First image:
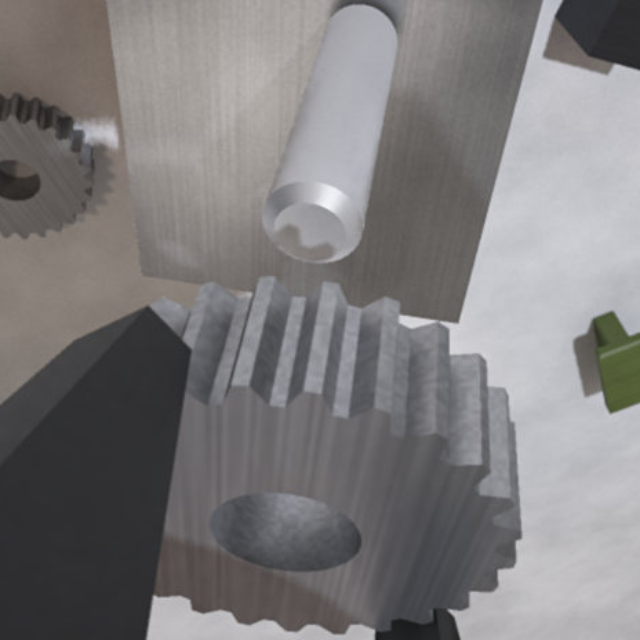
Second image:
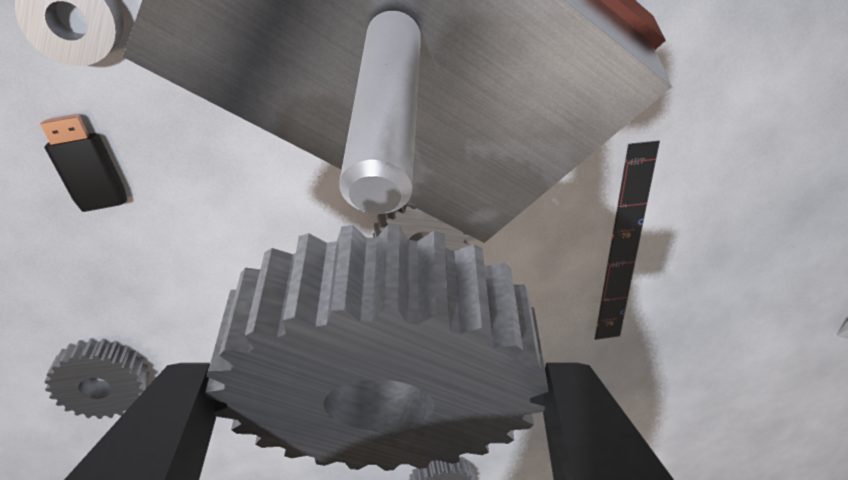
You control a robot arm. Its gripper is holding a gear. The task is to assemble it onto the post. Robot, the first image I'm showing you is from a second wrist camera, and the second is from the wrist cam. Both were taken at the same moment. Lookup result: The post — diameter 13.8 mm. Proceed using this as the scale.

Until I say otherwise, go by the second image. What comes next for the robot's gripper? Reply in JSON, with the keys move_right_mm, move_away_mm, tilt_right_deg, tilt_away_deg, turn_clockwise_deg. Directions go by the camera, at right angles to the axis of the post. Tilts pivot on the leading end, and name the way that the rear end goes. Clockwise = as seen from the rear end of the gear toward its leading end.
{"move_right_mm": -3.5, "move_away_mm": 3.2, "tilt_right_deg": -2, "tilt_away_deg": 1, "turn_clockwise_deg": 0}
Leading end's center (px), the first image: (303, 430)
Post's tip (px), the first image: (310, 233)
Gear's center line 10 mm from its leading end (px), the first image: (288, 514)
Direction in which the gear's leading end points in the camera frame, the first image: [0.09, -0.70, 0.71]
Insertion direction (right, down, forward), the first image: [0.11, -0.68, 0.72]
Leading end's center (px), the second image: (382, 329)
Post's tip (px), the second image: (374, 195)
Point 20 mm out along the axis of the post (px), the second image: (364, 280)
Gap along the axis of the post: 31 mm
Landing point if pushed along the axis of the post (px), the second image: (395, 185)
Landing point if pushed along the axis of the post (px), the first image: (341, 247)
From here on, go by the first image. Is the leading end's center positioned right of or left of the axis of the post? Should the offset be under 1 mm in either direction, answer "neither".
Right
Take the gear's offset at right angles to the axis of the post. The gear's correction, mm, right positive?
-5 mm
